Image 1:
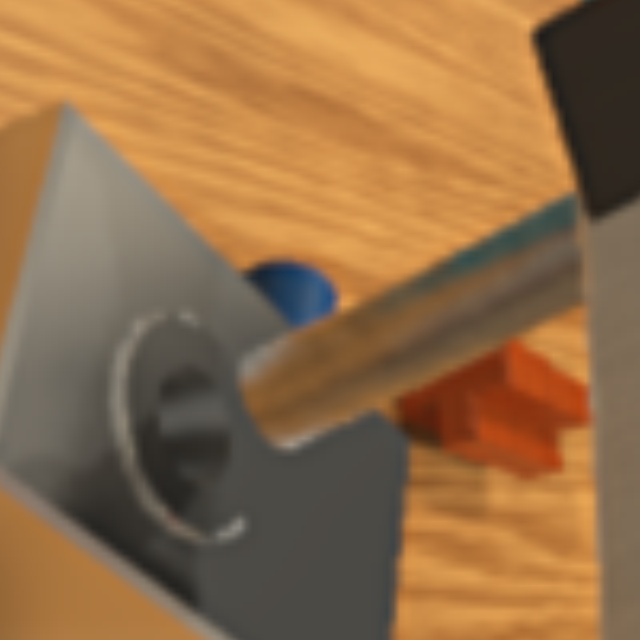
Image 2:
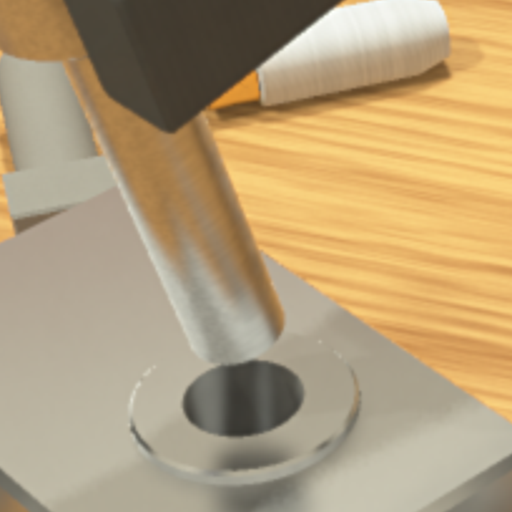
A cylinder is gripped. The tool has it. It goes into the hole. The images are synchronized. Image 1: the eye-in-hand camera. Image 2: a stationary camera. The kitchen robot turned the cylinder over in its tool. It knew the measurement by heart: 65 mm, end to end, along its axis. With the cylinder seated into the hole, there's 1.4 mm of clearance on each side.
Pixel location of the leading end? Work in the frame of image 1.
(267, 402)

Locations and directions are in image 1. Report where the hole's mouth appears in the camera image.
(195, 424)

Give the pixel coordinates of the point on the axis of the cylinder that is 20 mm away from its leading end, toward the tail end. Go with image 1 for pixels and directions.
(436, 319)

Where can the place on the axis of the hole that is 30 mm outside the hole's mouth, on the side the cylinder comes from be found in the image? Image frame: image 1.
(446, 358)

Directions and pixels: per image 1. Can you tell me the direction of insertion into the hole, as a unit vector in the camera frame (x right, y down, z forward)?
[-0.79, 0.30, 0.54]

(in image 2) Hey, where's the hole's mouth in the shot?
(243, 397)

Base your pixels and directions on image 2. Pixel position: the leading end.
(237, 327)

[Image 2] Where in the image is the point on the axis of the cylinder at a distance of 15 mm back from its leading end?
(193, 224)

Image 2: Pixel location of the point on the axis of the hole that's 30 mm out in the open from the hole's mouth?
(205, 158)

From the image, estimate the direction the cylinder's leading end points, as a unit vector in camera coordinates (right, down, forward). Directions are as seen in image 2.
[0.21, 0.59, 0.78]

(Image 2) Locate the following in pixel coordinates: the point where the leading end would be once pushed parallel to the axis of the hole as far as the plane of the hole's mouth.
(248, 400)

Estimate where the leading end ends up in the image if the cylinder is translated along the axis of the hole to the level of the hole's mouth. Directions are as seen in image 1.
(191, 422)

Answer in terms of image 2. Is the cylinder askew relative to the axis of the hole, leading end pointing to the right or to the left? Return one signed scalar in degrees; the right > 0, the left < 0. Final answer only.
11

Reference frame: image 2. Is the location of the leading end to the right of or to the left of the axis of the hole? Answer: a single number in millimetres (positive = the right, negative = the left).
0.5

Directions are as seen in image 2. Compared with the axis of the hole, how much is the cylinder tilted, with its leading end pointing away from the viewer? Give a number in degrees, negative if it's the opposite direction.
7

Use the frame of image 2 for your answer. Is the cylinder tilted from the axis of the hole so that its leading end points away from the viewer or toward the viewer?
Away
